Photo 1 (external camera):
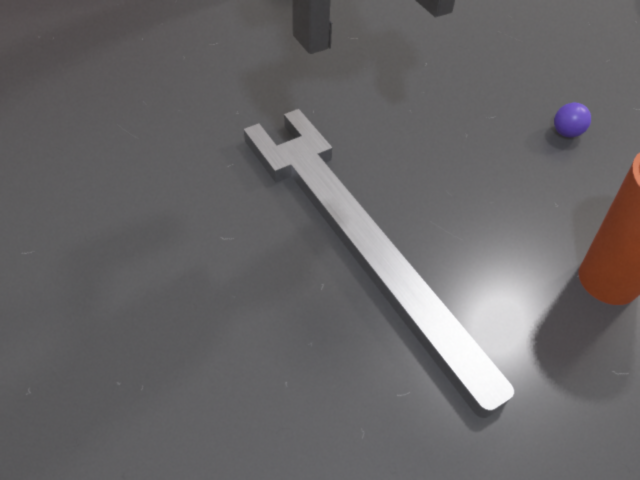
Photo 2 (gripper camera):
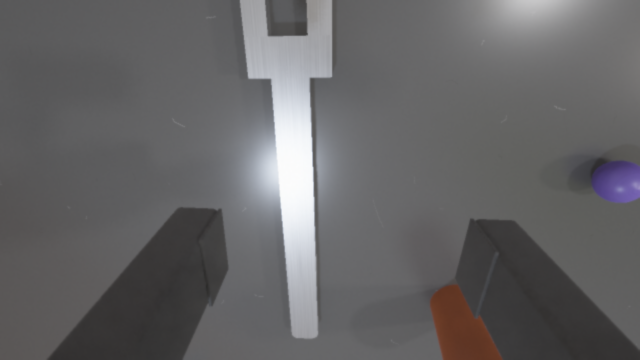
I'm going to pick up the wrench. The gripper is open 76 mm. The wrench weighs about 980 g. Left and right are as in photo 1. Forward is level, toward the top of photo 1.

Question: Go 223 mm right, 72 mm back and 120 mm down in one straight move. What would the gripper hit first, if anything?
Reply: The cup
